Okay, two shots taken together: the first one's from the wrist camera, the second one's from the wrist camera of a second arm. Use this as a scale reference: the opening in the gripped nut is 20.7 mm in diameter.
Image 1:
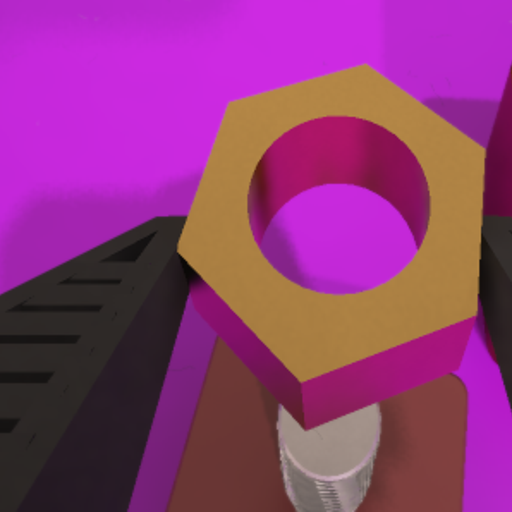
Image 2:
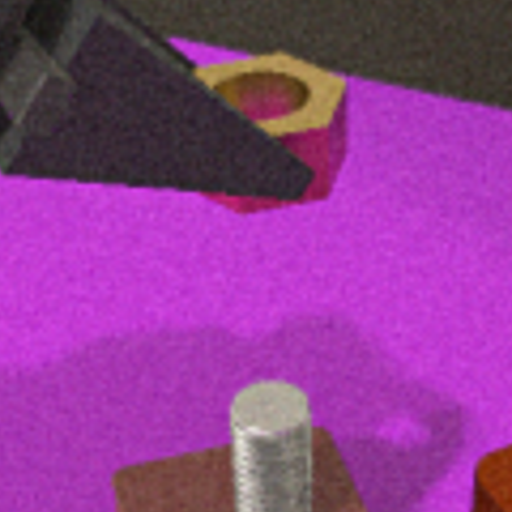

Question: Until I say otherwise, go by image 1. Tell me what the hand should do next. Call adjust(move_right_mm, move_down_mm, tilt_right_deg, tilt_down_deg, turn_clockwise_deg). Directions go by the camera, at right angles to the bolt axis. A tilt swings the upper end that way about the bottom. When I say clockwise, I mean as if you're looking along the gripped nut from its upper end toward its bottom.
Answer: adjust(0.0, 0.2, 1, 0, 0)
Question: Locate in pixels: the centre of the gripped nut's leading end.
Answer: (338, 260)
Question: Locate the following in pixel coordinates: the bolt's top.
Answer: (329, 415)
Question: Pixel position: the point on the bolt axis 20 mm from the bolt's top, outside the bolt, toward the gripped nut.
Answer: (331, 380)
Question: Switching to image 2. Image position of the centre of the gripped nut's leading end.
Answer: (263, 168)
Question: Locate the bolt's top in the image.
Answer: (270, 405)
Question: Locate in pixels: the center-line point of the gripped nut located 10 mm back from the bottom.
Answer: (261, 126)
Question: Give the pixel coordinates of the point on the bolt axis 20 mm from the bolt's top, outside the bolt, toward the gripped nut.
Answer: (268, 341)
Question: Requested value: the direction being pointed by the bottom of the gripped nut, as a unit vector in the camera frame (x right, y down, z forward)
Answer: [0.03, 0.75, 0.66]
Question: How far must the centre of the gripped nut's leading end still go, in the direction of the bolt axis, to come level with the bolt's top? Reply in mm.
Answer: 66.3 mm
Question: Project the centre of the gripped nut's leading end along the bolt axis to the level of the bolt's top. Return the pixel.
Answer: (271, 405)
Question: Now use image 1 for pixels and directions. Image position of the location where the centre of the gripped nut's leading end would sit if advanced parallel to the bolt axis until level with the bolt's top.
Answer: (329, 413)
